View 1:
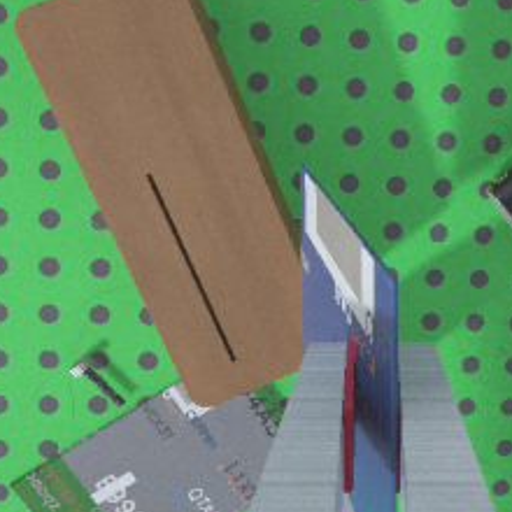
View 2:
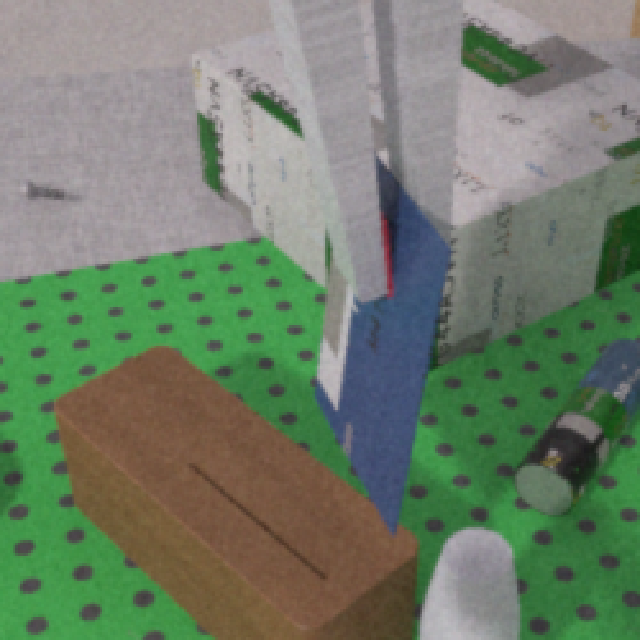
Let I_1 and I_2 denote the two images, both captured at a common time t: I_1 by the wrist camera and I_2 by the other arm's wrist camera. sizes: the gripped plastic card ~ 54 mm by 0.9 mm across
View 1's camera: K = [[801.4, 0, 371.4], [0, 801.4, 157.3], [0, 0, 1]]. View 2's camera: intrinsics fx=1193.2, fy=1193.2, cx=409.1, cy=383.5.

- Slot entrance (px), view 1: (192, 270)
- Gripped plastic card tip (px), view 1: (303, 269)
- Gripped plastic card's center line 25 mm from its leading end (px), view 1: (321, 305)
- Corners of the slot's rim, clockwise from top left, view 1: (147, 178), (152, 176), (235, 357), (230, 359)
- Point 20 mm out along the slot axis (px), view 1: (185, 297)
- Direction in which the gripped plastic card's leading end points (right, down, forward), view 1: [-0.24, -0.18, 0.95]
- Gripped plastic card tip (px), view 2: (352, 463)
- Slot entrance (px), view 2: (254, 518)
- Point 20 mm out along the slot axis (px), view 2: (250, 464)
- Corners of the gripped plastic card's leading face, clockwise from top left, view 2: (316, 401), (319, 401), (393, 532), (390, 533)
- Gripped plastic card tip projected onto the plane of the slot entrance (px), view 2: (352, 484)
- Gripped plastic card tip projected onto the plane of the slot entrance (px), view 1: (302, 259)

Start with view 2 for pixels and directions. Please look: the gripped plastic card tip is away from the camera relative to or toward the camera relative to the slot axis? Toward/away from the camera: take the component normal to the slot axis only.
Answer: Away

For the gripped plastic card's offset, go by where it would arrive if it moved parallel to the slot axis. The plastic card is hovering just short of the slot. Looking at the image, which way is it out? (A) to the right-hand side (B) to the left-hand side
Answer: A

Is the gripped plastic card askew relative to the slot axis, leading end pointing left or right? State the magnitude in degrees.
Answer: Left, 6 degrees

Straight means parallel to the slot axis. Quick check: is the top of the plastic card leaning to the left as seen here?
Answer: No.

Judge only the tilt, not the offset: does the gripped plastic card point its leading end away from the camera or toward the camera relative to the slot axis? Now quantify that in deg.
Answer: Toward, 1 degree

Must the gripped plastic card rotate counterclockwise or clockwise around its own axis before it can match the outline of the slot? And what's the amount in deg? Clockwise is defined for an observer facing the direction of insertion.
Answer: Counterclockwise, 21 degrees

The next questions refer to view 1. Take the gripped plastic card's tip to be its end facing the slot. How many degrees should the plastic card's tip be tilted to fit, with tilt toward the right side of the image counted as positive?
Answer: 6°

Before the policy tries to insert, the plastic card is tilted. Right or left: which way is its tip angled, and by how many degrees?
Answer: Left, 6 degrees
